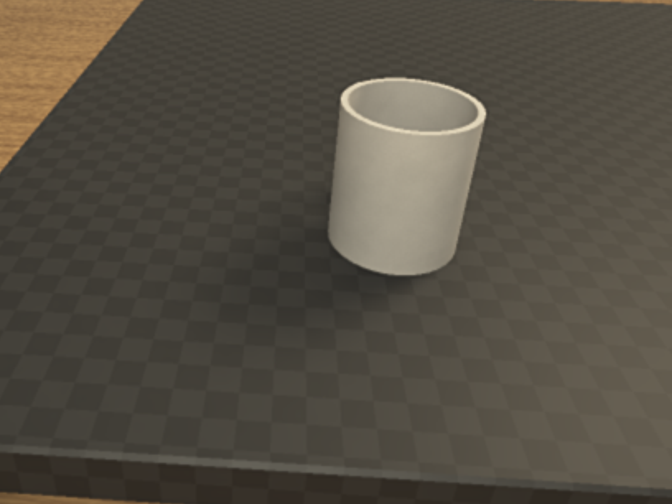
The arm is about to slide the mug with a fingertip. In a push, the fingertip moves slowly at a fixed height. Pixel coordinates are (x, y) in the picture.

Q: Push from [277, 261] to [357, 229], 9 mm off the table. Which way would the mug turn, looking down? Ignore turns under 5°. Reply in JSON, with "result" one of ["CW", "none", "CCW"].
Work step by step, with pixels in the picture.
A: In the picture, it goes mostly right.
The center of mass is at [394, 177]. Projected to the push's height, it's at [388, 217].
The push's line passes through the center of mass.
Pushing right, through the center of mass, slides it with almost no turn.
Answer: {"result": "none"}
